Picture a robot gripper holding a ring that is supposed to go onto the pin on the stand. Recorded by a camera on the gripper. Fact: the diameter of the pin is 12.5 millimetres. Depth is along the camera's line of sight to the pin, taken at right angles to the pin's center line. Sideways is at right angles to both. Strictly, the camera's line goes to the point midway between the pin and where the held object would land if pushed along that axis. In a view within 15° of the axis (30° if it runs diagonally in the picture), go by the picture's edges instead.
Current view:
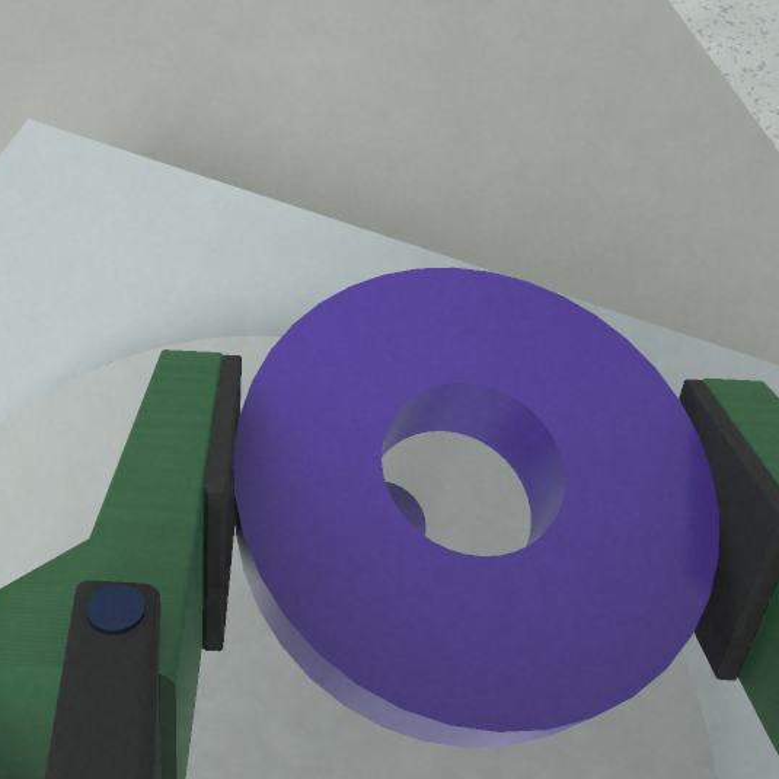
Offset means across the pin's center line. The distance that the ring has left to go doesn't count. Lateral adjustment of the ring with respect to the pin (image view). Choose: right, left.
Left

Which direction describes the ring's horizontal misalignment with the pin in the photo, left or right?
Right
